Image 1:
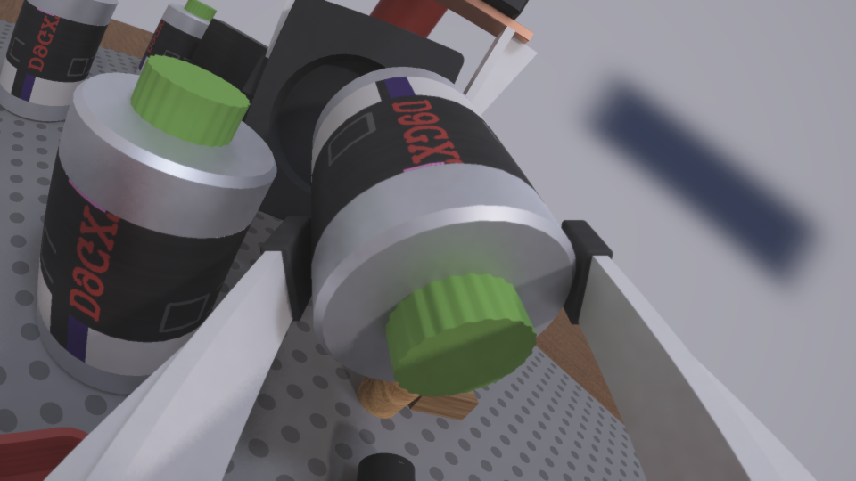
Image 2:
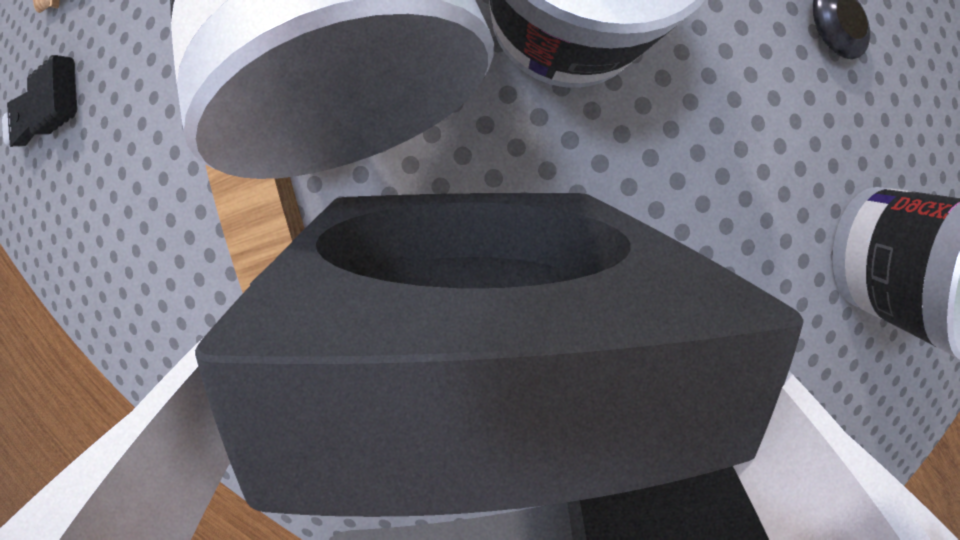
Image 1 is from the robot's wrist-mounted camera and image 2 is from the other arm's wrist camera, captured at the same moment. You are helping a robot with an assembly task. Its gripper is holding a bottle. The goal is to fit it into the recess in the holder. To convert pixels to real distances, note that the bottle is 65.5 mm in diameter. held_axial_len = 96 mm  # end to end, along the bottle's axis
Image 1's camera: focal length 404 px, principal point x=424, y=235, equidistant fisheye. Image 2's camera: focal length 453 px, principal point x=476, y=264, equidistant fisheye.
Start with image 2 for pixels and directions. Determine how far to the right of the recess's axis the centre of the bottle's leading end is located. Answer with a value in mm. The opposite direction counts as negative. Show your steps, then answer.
Leading end at x=346, y=112, recess at x=473, y=231
Gap along the axis ≈ 26.4 mm
Pushed straight in, it lands at x=352, y=237
Its miss has a component of 122.3 px left
Scale that way ≈ 4.63 px/mm
Offset = 122.3 / 4.63 = 26.4 mm
So: -26.4
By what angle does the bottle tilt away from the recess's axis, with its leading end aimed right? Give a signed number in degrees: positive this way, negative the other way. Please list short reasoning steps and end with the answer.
Leading end at x=346, y=112
20 mm back along its center line: x=323, y=37
If it were straight, that would be at x=346, y=17
The difference has a component of 28.3 px left
At about 4.64 px/mm, that's 28.3 / 4.64 = 6.1 mm
Its back end leans asin(6.1 / 20) = 18° that way, so its leading end points right
So: 18
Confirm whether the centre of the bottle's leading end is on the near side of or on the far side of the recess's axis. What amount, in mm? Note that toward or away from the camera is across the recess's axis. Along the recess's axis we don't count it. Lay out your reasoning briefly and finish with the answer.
Leading end at x=346, y=112, recess at x=473, y=231
Gap along the axis ≈ 26.4 mm
Pushed straight in, it lands at x=352, y=237
Its miss has a component of 2.1 px to the near side
Scale that way ≈ 1.17 px/mm
Offset = 2.1 / 1.17 = 1.8 mm
So: 1.8 mm to the near side
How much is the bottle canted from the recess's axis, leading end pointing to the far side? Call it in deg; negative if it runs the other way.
-23
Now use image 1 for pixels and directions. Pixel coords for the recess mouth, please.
x=340, y=127
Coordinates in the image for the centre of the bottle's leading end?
x=396, y=144
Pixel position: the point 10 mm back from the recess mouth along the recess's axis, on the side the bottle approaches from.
x=337, y=126
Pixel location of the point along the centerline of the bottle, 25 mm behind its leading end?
x=408, y=179
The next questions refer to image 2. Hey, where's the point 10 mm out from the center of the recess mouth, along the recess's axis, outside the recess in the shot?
x=473, y=186
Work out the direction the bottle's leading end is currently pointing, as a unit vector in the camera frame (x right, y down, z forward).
[0.35, 0.94, -0.04]
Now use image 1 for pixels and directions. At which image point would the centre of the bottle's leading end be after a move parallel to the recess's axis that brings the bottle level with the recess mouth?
x=396, y=143
